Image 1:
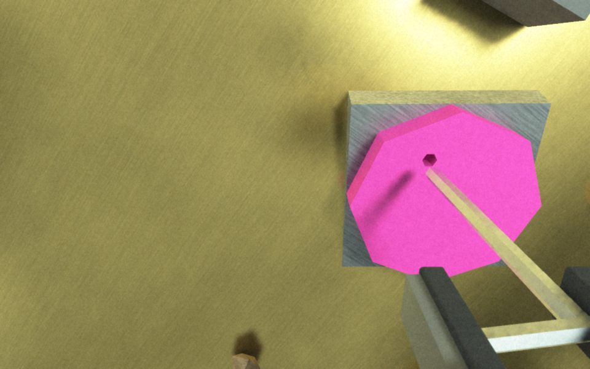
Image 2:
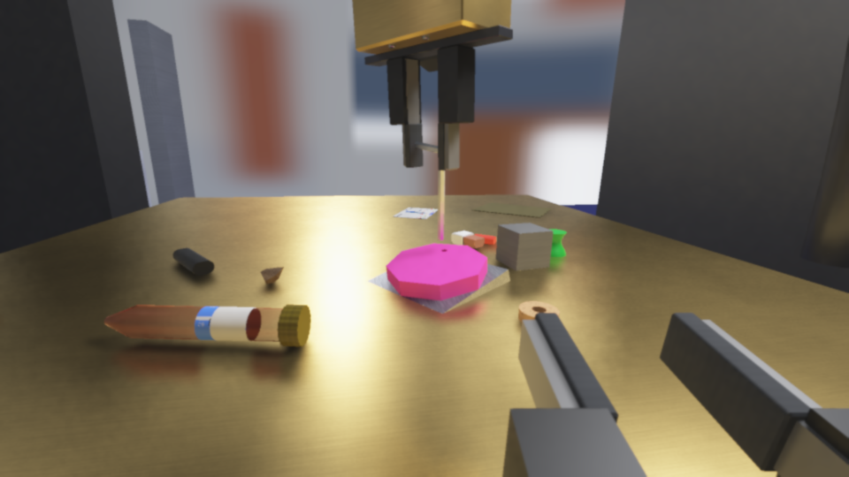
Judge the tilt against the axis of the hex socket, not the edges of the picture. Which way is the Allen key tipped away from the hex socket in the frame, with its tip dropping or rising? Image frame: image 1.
rising
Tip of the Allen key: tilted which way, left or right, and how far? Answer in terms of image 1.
7.8° to the left
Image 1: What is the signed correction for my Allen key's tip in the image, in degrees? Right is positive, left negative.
7.8°
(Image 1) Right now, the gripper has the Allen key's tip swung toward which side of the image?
Left
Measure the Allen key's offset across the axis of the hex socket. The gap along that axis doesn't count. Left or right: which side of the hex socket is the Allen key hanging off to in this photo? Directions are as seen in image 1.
left
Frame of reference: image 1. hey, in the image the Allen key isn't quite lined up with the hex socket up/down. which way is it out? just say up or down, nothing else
down
